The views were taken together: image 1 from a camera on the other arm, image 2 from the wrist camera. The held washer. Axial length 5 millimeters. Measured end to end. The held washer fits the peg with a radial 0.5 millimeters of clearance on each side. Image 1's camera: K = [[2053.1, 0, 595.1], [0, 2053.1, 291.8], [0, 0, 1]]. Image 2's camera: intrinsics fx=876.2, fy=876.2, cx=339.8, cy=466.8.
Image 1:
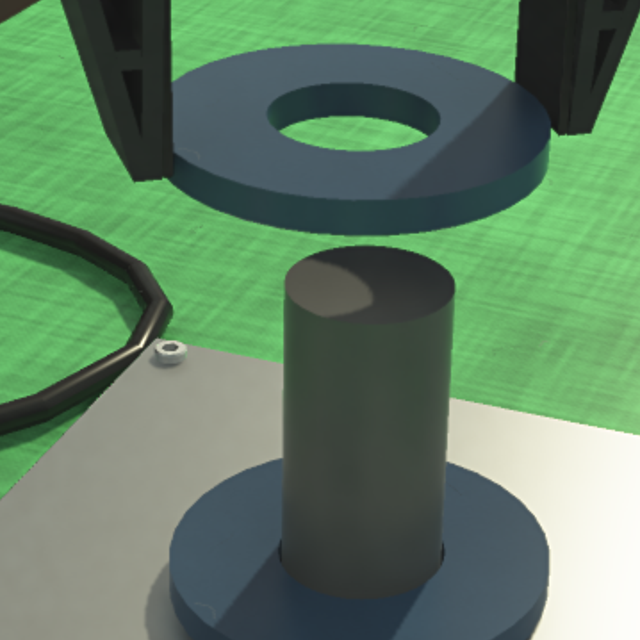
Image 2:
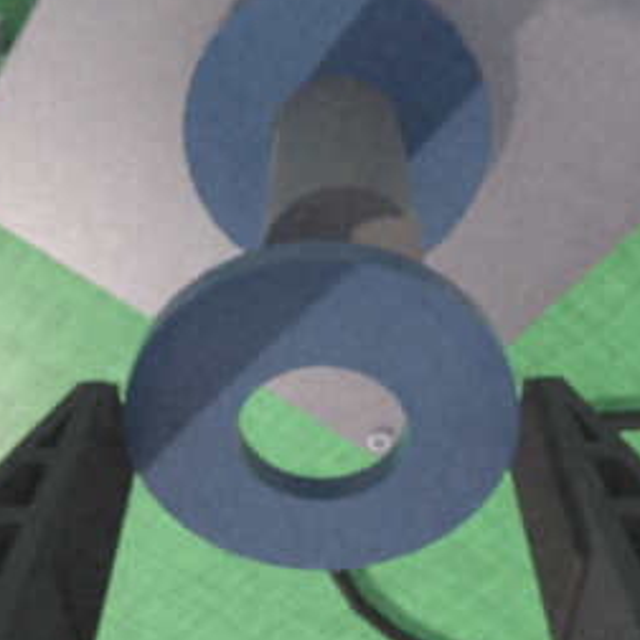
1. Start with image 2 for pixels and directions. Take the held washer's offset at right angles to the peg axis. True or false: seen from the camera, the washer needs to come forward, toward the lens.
True
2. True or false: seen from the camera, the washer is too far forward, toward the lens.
False
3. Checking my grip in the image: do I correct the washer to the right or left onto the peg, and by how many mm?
Right, 3.4 mm
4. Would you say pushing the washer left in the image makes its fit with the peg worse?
Yes
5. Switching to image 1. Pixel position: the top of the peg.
(370, 283)
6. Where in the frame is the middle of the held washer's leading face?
(353, 150)
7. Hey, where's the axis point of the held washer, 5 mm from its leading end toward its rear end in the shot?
(354, 117)
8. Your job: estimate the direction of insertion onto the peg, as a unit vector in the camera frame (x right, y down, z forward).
[-0.08, 0.88, 0.46]
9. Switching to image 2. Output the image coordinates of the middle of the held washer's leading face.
(322, 415)
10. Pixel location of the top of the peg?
(342, 265)
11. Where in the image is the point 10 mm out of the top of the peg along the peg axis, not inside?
(344, 301)
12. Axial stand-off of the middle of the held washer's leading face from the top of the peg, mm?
11.9 mm
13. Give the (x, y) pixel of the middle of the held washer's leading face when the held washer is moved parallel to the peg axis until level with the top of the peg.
(321, 368)
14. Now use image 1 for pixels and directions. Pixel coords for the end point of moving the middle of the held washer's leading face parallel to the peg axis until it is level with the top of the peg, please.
(351, 225)
